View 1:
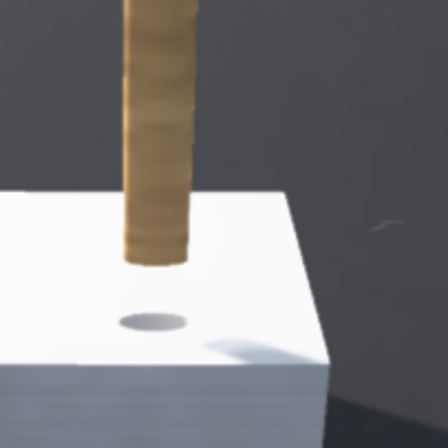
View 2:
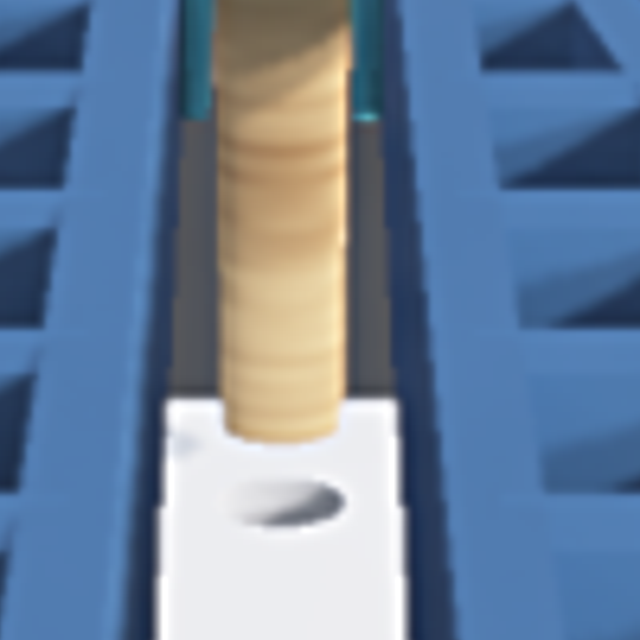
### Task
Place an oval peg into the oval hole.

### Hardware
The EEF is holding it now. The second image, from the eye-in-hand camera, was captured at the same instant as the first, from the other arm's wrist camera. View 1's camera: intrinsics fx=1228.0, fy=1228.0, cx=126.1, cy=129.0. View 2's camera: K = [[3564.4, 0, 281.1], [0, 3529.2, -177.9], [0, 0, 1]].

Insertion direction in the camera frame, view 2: [0.00, 0.74, 0.67]
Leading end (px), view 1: (155, 260)
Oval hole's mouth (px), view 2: (281, 502)
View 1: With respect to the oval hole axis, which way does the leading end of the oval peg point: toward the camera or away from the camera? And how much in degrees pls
0°
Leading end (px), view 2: (281, 426)
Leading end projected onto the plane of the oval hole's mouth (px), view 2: (281, 505)
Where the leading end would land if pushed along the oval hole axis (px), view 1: (154, 320)
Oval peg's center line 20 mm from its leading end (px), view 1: (158, 109)
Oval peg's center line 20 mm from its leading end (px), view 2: (281, 231)
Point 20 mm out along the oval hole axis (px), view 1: (157, 178)
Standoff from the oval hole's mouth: 8.7 mm
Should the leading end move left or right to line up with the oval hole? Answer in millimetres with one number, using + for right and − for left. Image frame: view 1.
0.0
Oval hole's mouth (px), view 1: (154, 322)
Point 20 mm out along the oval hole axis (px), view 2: (281, 316)
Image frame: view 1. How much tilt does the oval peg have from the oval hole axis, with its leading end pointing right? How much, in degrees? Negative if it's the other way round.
0
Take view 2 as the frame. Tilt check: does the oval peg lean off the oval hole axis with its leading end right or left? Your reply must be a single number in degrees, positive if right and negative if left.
0
